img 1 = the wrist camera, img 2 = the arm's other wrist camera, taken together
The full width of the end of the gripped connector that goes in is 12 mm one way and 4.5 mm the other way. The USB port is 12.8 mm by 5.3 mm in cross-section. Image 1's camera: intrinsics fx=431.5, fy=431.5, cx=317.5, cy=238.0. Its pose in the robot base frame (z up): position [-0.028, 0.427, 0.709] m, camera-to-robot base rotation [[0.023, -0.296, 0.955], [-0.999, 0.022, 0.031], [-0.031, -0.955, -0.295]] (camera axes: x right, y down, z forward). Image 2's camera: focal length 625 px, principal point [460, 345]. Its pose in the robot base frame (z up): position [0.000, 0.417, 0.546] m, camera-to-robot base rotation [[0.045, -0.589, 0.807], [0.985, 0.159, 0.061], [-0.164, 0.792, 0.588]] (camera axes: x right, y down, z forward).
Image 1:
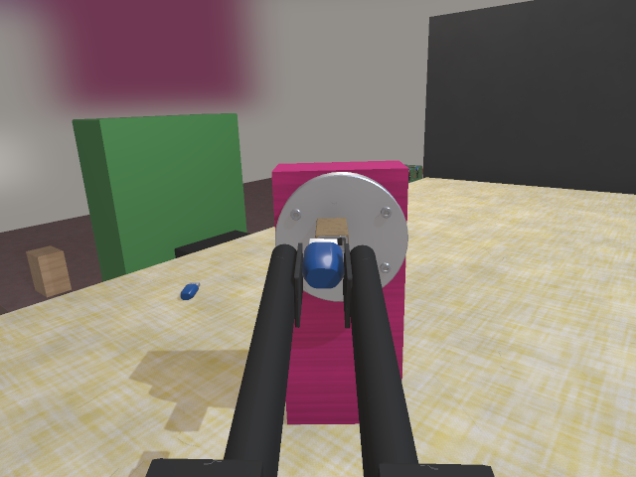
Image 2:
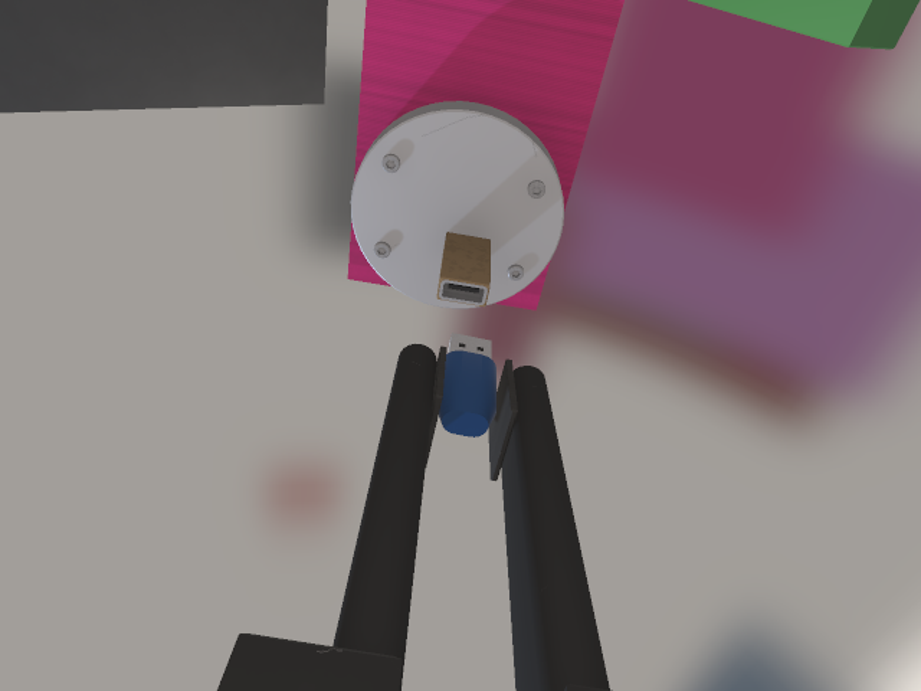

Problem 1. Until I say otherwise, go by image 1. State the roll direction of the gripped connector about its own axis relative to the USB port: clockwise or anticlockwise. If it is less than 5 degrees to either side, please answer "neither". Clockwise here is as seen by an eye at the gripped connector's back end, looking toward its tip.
neither
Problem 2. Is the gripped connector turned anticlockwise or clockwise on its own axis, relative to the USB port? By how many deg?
clockwise, 2.3 degrees
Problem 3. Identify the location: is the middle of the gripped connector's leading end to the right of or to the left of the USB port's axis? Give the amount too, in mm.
left, 4.0 mm
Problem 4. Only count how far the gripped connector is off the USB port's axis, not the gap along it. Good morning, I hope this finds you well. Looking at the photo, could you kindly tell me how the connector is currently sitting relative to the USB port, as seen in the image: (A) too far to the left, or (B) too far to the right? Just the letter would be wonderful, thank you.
A
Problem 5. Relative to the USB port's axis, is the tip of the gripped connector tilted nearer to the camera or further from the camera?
nearer
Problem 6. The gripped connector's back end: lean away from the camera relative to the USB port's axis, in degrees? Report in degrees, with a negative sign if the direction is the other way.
2.1
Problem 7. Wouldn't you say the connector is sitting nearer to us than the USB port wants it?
Yes
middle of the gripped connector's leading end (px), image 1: [323, 243]
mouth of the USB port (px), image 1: [332, 243]
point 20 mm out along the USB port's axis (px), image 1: [332, 257]
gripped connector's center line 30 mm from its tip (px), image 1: [323, 271]
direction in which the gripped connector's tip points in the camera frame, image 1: [0.01, -0.33, 0.94]
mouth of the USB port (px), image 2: [463, 292]
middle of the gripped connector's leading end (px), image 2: [470, 342]
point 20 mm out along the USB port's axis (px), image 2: [460, 329]
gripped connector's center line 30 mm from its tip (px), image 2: [466, 408]
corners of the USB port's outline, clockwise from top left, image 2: [444, 282], [484, 289], [481, 303], [441, 296]
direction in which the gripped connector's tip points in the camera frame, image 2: [0.05, -0.56, 0.83]
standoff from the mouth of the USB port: 17.6 mm
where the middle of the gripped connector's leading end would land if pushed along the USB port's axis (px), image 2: [472, 309]
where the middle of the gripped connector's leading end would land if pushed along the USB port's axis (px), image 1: [323, 231]
